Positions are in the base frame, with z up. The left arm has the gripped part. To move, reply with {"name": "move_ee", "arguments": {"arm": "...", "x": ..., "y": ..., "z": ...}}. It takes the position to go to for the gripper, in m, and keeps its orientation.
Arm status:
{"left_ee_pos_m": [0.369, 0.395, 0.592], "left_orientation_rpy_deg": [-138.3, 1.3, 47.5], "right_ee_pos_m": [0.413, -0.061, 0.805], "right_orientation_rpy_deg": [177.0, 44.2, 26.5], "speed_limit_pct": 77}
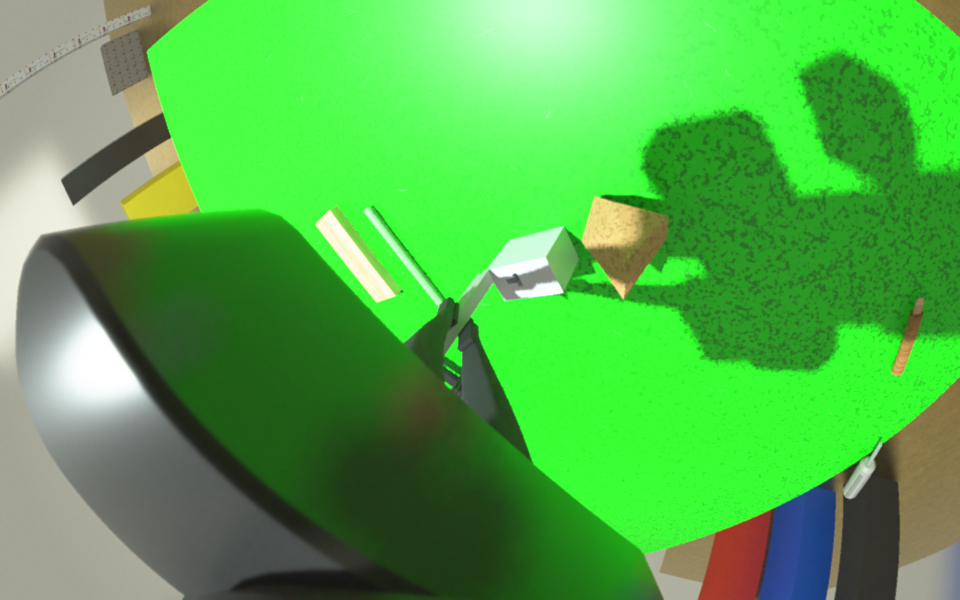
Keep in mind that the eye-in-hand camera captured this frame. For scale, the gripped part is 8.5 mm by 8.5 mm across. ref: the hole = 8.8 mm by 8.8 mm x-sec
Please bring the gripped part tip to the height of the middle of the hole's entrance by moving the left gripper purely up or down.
{"name": "move_ee", "arguments": {"arm": "left", "x": 0.369, "y": 0.395, "z": 0.591}}
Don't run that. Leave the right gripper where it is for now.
{"name": "move_ee", "arguments": {"arm": "right", "x": 0.413, "y": -0.061, "z": 0.805}}
